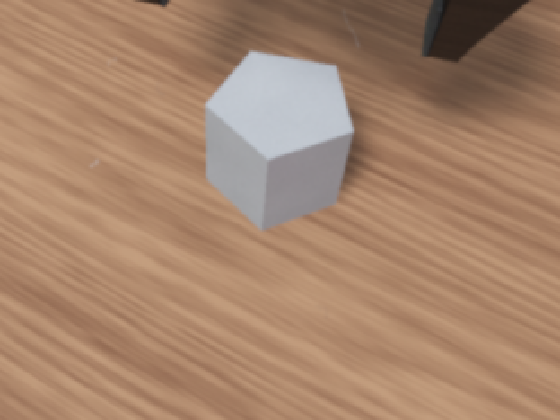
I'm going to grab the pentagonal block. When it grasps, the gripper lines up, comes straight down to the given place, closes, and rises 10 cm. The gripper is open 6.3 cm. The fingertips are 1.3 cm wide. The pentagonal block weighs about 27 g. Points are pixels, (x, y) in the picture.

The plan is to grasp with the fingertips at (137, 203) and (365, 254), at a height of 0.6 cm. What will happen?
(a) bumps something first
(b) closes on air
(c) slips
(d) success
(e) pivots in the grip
c
